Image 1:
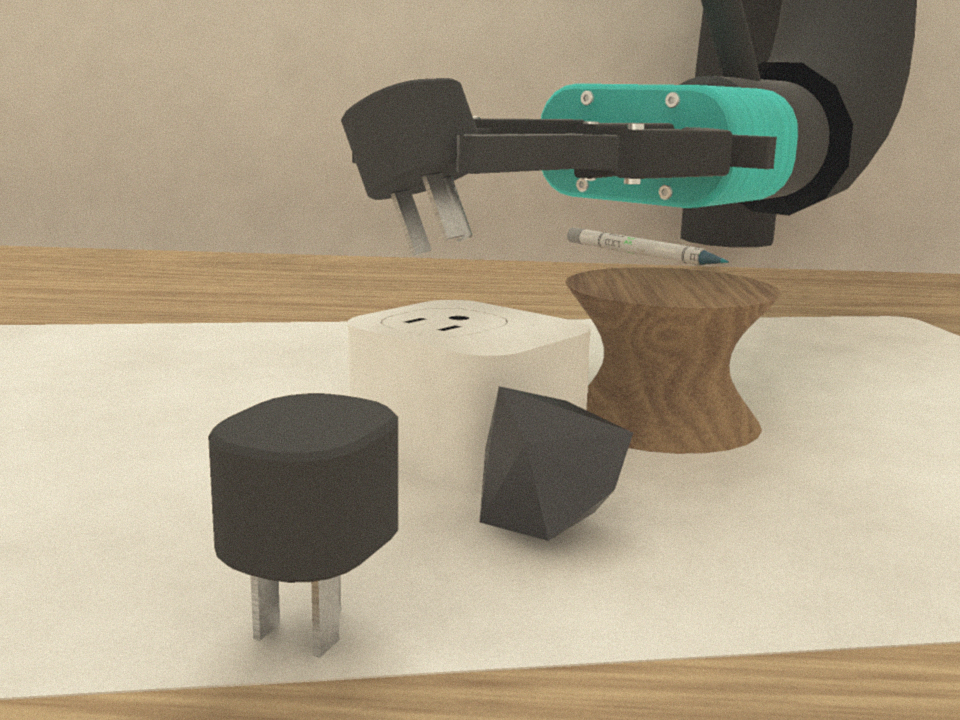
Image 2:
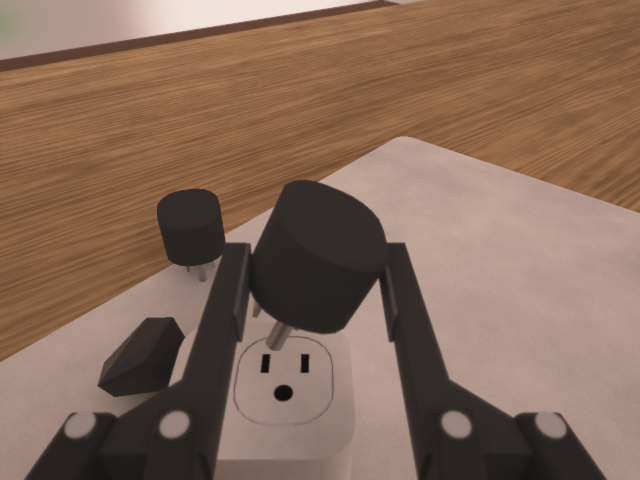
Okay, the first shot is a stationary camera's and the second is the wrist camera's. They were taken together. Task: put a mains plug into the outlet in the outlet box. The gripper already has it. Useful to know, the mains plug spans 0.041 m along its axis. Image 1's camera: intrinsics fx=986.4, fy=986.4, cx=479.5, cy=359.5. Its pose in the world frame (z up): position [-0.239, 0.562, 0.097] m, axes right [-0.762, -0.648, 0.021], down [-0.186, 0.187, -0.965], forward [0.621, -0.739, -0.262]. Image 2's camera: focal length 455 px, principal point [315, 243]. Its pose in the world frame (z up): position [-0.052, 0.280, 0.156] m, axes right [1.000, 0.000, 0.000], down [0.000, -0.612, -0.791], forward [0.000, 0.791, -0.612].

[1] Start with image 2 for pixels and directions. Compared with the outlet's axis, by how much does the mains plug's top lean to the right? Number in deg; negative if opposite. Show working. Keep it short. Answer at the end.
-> Tip at [274, 329]
30 mm back along its center line: [318, 251]
If it were straight, that would be at [267, 246]
The difference has a component of 51.0 px to the right
At about 4.05 px/mm, that's 51.0 / 4.05 = 12.6 mm
Its top leans asin(12.6 / 30) = 25° that way, so its tip points to the left
Answer: 25

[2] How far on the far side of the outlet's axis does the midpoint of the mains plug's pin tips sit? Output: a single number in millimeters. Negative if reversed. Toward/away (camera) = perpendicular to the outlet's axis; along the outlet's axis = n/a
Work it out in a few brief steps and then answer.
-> Image 2: tip at [274, 329], outlet at [284, 376]
Image 1: tip at [450, 243], outlet at [444, 321]
Let g be the gap along the axis, d the offset away from image 2's camera, and s the offset to the right in image 2
s ≈ -1.9 mm
In image 2 it looks 13.0 mm out along the axis: 0.59 g + 0.81 d + 0.01 s = 13.0
In image 1 it looks 20.8 mm out along the axis: 0.97 g - 0.18 d + 0.13 s = 20.8
Solving: g = 21.7 mm, d = 0.2 mm
Answer: 0.2

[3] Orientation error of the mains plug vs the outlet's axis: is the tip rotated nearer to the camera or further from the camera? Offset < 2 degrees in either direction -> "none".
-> none
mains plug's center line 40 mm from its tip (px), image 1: [400, 101]
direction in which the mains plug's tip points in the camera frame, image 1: [0.33, 0.94, 0.02]
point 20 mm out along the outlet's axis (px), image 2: [281, 333]
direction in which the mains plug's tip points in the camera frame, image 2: [-0.42, 0.75, 0.51]
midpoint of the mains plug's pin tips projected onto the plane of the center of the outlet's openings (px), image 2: [278, 376]
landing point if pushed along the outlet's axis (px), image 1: [449, 322]

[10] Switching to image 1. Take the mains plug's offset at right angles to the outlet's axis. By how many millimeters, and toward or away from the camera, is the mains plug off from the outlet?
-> 1.4 mm toward the camera.

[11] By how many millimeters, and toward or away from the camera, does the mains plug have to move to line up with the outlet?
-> 1.4 mm away from the camera.

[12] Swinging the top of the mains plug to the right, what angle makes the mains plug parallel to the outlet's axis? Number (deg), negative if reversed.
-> 20

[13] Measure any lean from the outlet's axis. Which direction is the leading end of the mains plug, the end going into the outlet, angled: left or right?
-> right
